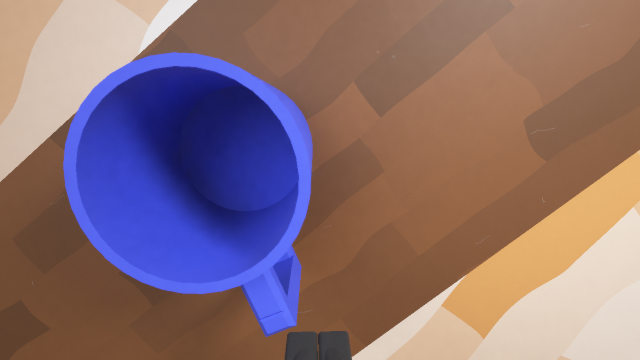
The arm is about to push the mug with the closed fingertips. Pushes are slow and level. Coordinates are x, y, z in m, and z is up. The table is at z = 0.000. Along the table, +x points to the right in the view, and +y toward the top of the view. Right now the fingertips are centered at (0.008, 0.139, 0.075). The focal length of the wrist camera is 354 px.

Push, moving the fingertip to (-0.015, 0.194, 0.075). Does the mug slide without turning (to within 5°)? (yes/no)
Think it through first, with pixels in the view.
The push goes from (317, 343) to (245, 190).
In the view, it goes mostly up.
The center of mass is at (234, 172). Projected to the push's height, it's at (206, 194).
The push's line passes right of the center of mass.
Pushing up, right of the center of mass, turns it counterclockwise.
Answer: no
